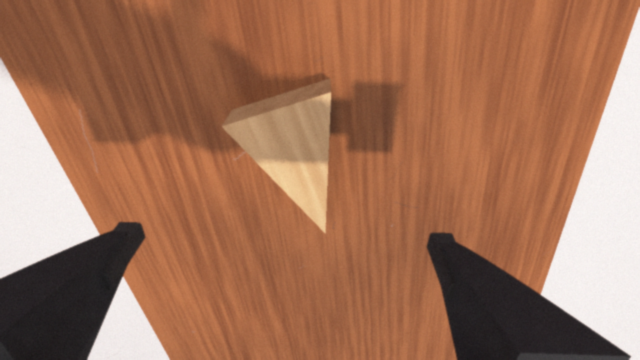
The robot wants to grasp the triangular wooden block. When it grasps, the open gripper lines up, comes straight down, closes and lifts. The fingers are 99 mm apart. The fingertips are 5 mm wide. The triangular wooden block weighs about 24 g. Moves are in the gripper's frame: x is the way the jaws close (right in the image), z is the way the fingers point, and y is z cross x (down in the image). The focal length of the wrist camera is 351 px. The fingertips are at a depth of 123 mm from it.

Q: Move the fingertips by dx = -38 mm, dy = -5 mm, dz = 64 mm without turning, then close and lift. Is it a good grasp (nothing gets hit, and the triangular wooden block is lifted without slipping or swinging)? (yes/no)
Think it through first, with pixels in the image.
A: Open fingertips: (121, 135) and (321, 142)
Their height above the table: 9 mm
Way in: a finger hits the triangular wooden block at (322, 158).
Answer: no

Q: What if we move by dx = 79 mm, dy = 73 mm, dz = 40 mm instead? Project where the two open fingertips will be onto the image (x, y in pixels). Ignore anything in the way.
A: (348, 289) and (524, 295)

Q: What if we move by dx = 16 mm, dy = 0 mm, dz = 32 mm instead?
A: (215, 182) and (446, 190)
